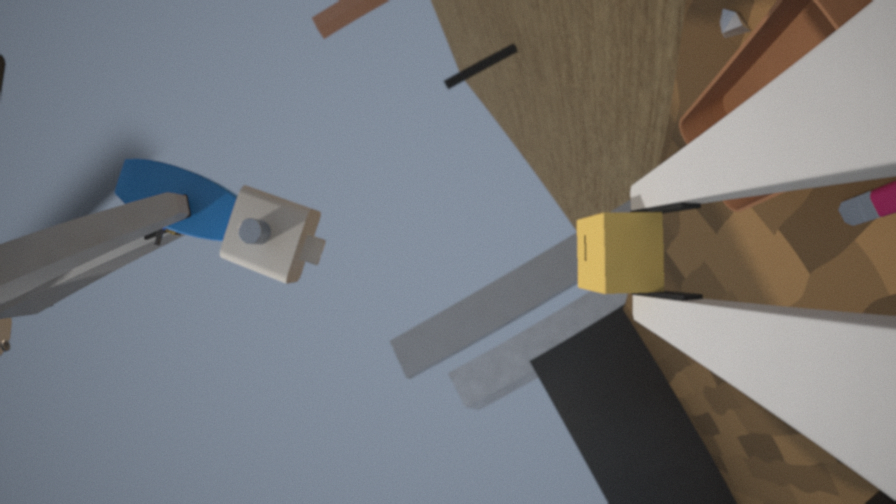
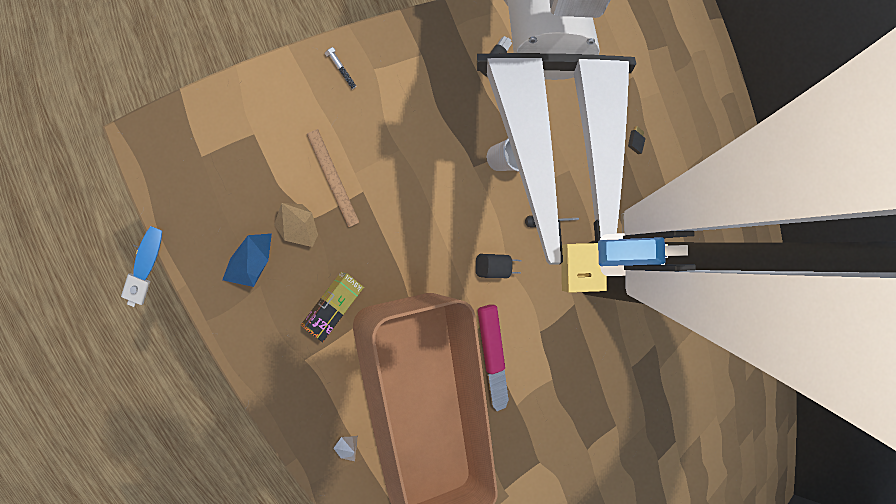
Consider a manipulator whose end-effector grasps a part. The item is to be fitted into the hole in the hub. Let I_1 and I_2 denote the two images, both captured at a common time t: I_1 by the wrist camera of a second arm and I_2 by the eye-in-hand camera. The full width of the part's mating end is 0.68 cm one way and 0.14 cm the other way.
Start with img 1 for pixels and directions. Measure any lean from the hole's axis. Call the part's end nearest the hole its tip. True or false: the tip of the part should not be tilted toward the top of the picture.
False

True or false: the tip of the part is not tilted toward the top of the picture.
True

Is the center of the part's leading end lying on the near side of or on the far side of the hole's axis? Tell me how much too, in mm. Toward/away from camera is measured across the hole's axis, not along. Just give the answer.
8.6 mm to the near side
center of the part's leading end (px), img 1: (321, 253)
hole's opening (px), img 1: (585, 247)
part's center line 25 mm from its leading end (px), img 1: (236, 221)
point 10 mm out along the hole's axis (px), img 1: (549, 248)
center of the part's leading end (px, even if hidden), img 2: (632, 255)
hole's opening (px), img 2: (584, 275)
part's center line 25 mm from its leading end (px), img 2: (632, 254)
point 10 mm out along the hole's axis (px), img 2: (589, 275)
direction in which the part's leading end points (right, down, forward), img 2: [0.38, 0.02, 0.92]
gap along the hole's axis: 68.9 mm
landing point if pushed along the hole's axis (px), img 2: (584, 257)
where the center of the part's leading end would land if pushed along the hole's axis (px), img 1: (595, 247)
